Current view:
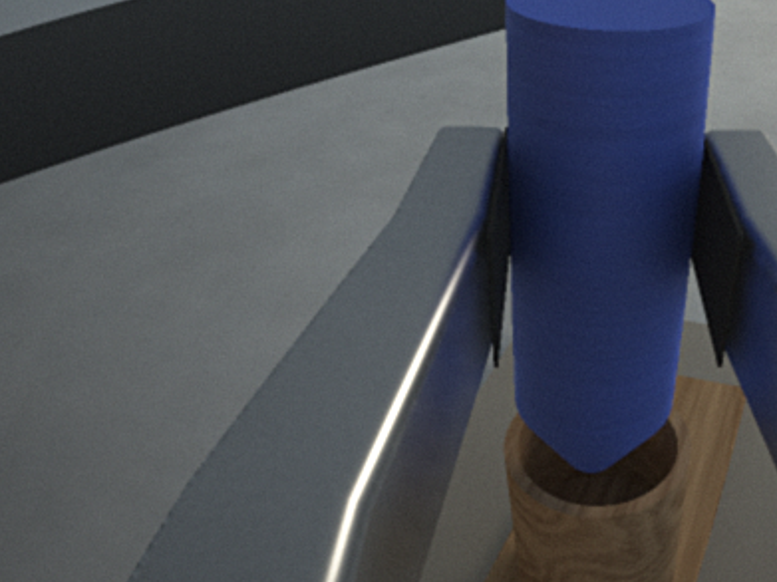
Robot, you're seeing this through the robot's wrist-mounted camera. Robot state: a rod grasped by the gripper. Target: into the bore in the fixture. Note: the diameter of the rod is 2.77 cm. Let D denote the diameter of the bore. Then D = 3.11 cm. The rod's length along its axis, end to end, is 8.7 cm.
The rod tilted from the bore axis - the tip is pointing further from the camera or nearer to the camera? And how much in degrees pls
nearer, 1°

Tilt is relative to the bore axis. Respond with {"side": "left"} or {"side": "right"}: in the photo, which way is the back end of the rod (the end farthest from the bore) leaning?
{"side": "right"}

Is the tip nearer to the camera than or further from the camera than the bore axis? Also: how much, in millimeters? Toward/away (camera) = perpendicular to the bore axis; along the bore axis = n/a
nearer, 4.2 mm
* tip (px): [590, 455]
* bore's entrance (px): [597, 443]
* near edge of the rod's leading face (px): [590, 472]
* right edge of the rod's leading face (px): [613, 456]
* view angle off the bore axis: 41°
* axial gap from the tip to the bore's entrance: 1.2 mm
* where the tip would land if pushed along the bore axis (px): [590, 459]
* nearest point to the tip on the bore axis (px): [597, 439]
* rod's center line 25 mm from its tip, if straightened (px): [590, 361]
